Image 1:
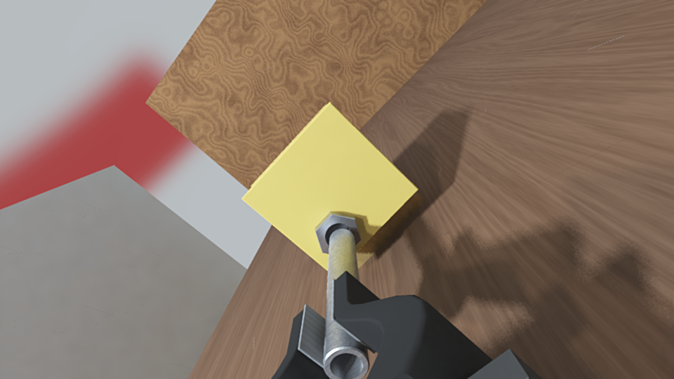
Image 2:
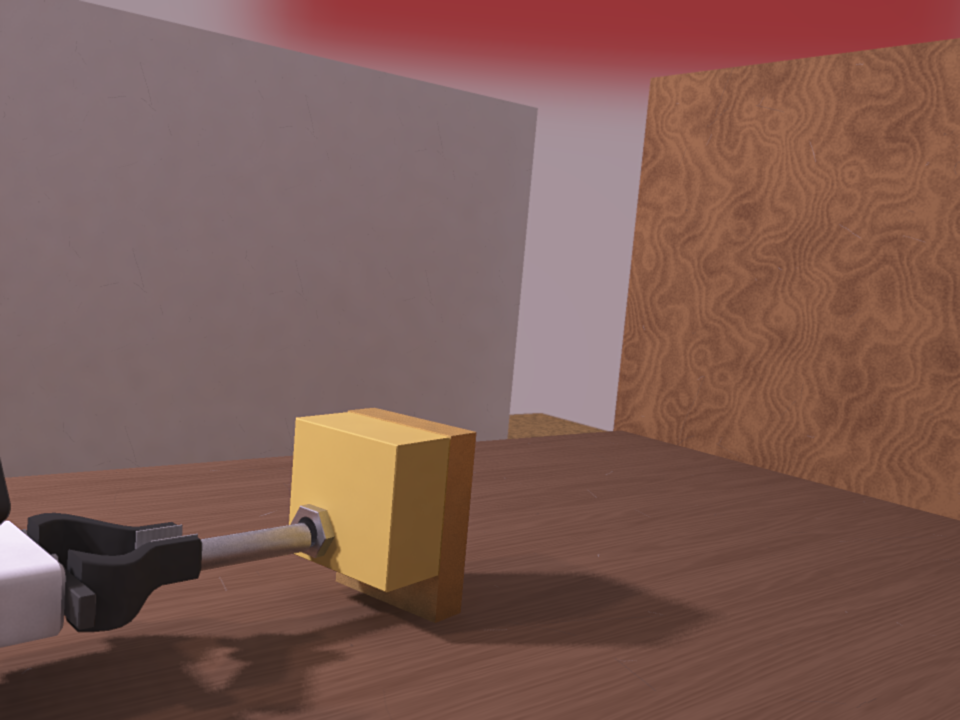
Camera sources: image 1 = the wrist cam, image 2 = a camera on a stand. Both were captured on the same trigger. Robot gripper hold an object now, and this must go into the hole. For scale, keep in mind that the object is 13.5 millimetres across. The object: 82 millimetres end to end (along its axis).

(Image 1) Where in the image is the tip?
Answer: (342, 240)

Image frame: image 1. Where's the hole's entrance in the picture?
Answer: (338, 236)

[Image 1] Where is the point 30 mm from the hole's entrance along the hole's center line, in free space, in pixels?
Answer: (345, 259)

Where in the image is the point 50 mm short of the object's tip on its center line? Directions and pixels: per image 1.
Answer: (344, 298)

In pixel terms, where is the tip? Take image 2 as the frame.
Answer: (303, 537)

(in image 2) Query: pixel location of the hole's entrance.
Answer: (306, 531)

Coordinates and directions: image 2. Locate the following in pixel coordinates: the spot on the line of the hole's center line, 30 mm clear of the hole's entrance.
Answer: (256, 543)

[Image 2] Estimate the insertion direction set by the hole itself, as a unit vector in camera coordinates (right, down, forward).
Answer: [0.63, -0.04, 0.78]

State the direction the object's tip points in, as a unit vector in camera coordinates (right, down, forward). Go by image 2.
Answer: [0.73, -0.02, 0.69]

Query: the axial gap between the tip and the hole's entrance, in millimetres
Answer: 2.1 mm

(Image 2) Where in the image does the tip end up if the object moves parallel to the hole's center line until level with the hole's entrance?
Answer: (306, 536)

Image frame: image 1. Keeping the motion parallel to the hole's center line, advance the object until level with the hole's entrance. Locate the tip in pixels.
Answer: (341, 238)

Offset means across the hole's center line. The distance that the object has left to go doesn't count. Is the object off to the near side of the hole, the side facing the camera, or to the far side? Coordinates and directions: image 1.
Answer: far

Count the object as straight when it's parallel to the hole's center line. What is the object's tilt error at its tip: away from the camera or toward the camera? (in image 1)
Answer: The tip is off by 4° toward the camera.

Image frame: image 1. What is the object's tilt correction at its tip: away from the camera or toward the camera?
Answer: The tip needs 4° away from the camera.

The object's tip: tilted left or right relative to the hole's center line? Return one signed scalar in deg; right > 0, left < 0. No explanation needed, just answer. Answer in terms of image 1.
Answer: 7

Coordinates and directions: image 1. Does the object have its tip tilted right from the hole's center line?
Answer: yes

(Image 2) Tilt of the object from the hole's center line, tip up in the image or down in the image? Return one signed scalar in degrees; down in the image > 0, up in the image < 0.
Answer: 3

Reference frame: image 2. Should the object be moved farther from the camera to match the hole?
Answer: No

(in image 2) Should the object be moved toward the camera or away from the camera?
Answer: toward the camera
